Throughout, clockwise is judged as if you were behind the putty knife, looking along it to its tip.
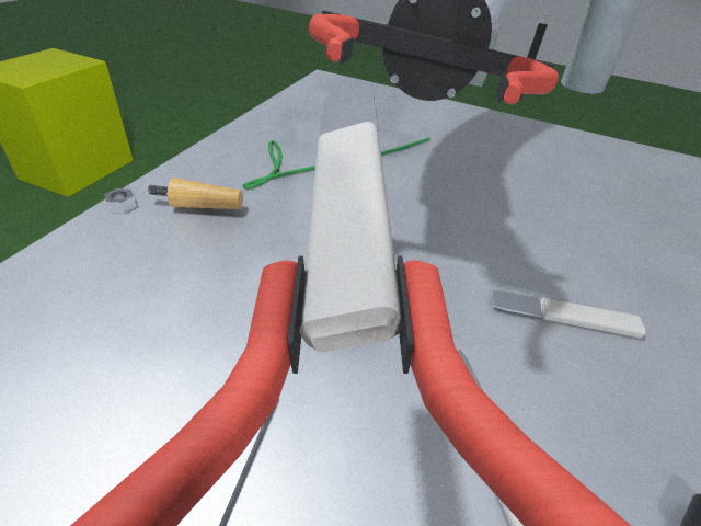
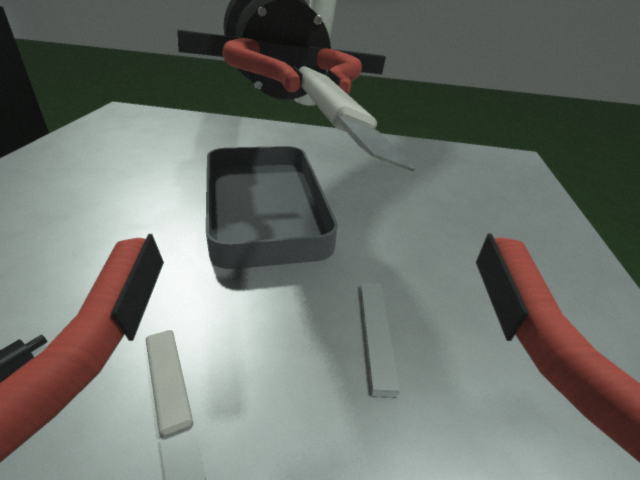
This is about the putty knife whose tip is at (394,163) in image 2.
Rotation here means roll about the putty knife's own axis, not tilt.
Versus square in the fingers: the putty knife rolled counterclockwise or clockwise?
counterclockwise
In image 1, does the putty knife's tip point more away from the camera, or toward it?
away
